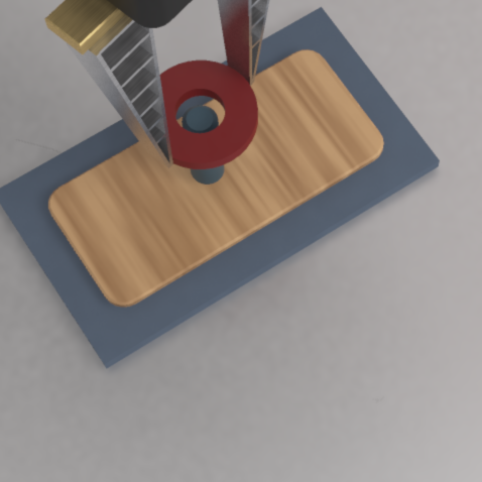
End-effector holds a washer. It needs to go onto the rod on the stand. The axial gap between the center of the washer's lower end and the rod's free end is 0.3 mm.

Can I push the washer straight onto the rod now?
Yes. It's lined up and straight, so push it straight on.
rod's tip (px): (199,118)
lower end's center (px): (200,117)
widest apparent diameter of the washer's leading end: 115 px
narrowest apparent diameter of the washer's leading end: 101 px
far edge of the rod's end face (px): (197,107)
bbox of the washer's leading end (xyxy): [143, 67, 258, 169]
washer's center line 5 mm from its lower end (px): (200,112)
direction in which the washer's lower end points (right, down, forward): [-0.04, 0.33, 0.94]
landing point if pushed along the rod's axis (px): (200,118)
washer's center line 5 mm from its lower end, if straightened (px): (200,112)
